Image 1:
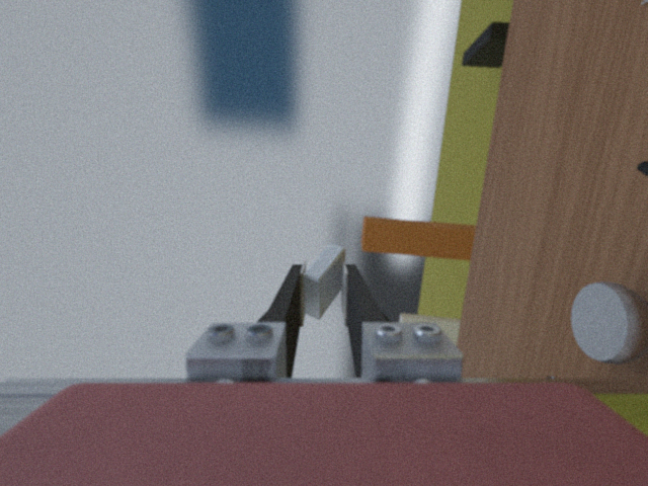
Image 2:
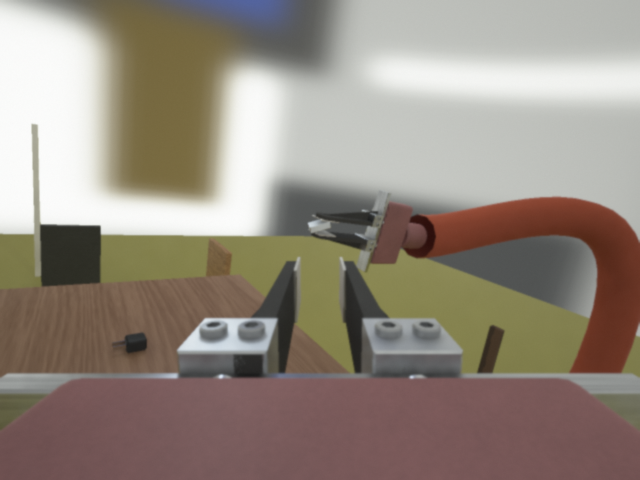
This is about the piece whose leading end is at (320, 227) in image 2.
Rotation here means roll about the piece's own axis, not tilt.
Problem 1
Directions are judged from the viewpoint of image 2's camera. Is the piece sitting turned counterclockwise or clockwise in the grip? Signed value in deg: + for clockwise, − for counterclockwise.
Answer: -29

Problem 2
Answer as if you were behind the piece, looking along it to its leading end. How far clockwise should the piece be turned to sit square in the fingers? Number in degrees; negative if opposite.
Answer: -29
